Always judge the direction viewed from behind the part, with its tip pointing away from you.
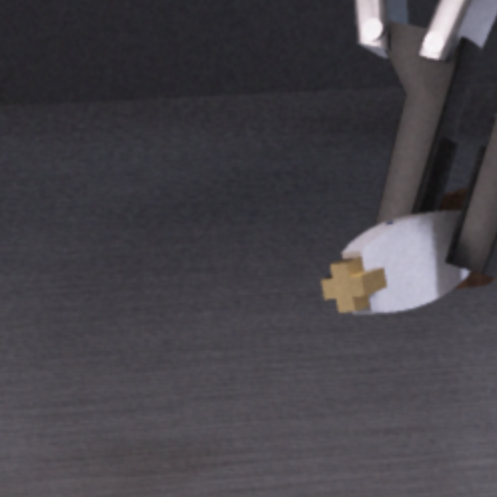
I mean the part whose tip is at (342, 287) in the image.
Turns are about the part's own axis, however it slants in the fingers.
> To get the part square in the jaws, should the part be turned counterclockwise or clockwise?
Counterclockwise
